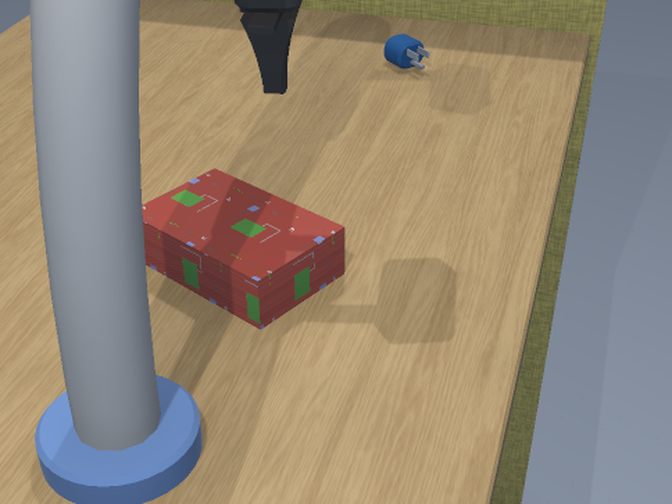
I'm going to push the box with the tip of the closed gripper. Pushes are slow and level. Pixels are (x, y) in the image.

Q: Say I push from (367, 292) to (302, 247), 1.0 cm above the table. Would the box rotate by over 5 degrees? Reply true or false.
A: true
